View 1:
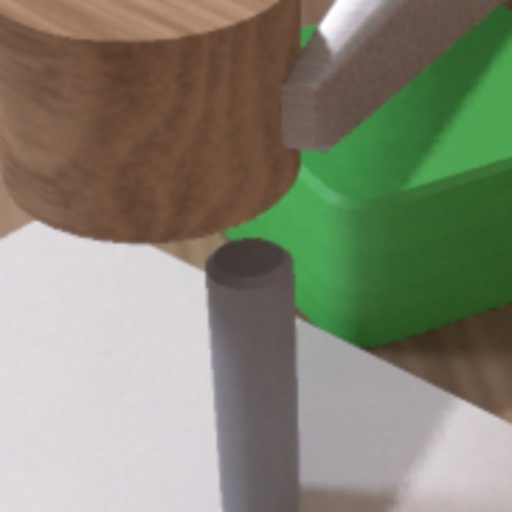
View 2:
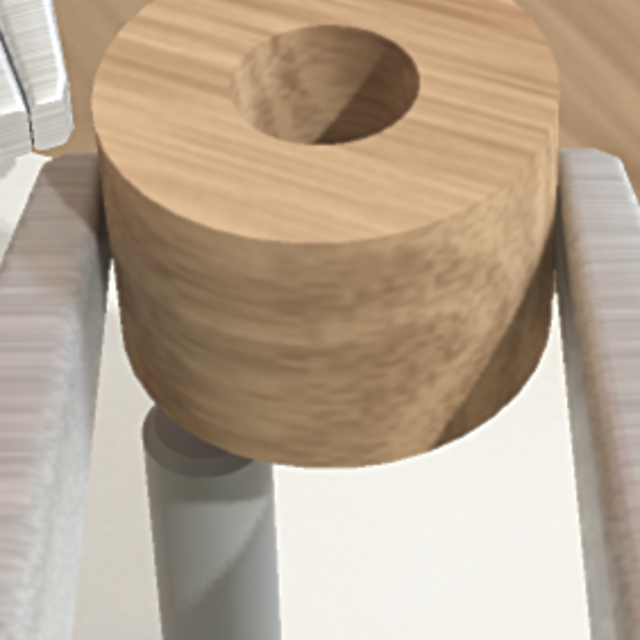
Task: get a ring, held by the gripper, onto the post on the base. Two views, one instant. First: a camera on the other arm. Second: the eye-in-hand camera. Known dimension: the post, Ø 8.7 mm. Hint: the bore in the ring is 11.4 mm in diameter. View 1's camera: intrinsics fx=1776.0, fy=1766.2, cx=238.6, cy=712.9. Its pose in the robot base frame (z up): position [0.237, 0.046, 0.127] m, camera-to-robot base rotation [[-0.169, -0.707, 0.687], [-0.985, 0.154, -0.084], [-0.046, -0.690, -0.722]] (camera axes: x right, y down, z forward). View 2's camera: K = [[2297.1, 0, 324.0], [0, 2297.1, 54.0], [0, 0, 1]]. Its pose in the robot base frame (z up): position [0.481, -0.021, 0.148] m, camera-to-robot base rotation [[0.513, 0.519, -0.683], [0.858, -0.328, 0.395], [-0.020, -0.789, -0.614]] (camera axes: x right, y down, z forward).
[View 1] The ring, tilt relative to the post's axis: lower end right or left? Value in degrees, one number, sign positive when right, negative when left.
-1
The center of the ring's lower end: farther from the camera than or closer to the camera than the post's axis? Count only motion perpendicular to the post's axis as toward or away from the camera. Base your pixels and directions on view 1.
farther
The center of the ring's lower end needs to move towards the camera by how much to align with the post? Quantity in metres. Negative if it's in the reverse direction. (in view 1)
0.0025
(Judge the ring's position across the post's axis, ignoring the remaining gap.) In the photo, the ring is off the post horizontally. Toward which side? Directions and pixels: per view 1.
The left side
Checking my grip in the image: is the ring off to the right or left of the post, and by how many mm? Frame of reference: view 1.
Left, 8.6 mm
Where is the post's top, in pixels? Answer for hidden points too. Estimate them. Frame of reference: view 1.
(249, 256)
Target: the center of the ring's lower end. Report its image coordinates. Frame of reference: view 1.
(151, 165)
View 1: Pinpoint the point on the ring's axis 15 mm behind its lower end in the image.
(141, 9)
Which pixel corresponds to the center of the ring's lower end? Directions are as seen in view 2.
(336, 308)
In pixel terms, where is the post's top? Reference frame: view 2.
(206, 419)
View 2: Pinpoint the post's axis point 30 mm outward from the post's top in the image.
(179, 65)
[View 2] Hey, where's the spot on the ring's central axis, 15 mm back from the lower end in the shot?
(327, 131)
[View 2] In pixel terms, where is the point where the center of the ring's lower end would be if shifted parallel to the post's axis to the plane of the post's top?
(338, 404)
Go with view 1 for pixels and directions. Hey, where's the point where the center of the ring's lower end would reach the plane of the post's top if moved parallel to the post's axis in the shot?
(159, 249)
